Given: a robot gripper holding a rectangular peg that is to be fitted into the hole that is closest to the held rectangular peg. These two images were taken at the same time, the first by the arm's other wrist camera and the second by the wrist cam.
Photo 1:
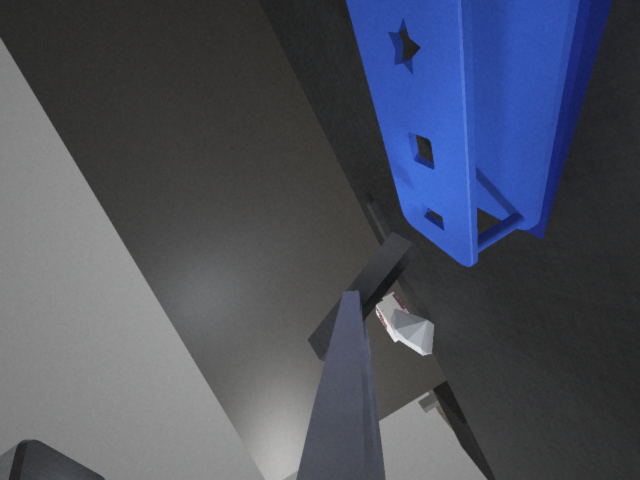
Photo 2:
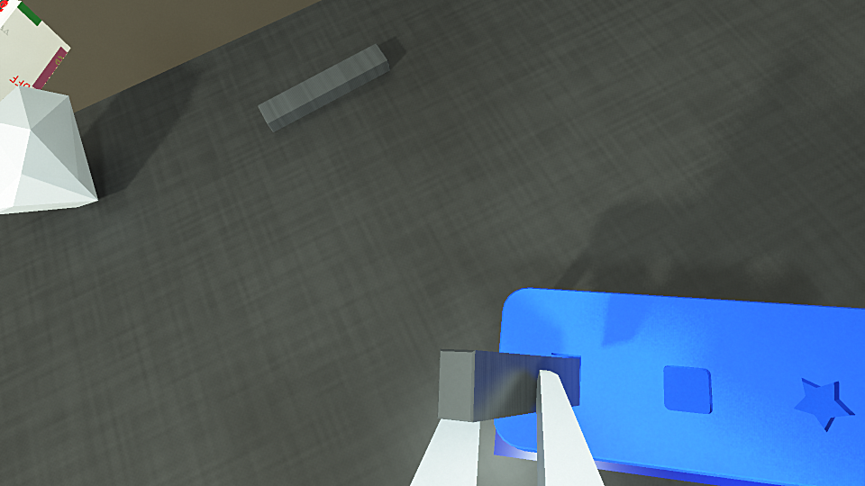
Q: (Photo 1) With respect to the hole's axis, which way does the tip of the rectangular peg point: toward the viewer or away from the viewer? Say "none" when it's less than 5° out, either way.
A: Toward

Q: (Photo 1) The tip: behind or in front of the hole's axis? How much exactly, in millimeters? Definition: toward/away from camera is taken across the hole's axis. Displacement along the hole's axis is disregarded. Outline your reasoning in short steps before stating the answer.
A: Tip at [406, 239], hole at [432, 216]
Gap along the axis ≈ 13.6 mm
Pushed straight in, it lands at [437, 220]
Its miss has a component of 2.4 px toward the viewer
Scale that way ≈ 1.18 px/mm
Offset = 2.4 / 1.18 = 2.0 mm
So: 2.0 mm in front

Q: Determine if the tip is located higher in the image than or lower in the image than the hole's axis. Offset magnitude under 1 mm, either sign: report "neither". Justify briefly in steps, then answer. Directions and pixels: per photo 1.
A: Tip at [406, 239], hole at [432, 216]
Gap along the axis ≈ 13.6 mm
Pushed straight in, it lands at [437, 220]
Its miss has a component of 5.7 px toward the bottom of the picture
Scale that way ≈ 2.77 px/mm
Offset = 5.7 / 2.77 = 2.1 mm
So: Lower

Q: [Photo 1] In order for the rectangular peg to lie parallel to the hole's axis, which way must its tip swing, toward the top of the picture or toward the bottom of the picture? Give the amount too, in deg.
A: 20° down

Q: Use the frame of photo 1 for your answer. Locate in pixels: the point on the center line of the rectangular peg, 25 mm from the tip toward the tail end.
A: [363, 294]

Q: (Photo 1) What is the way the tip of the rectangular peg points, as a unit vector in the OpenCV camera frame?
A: [0.61, -0.79, -0.04]

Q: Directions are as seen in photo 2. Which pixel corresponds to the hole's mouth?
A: [565, 377]

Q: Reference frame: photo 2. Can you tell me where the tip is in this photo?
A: [566, 381]

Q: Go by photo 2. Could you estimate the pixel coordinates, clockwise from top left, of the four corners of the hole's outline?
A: [551, 352], [581, 355], [579, 402], [549, 398]

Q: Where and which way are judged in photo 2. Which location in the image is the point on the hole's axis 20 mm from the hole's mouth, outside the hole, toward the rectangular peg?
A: [566, 363]

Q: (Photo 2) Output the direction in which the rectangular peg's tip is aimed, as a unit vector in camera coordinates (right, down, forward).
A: [0.52, 0.21, 0.83]

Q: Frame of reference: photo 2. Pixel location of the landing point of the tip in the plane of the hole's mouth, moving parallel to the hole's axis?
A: [565, 389]
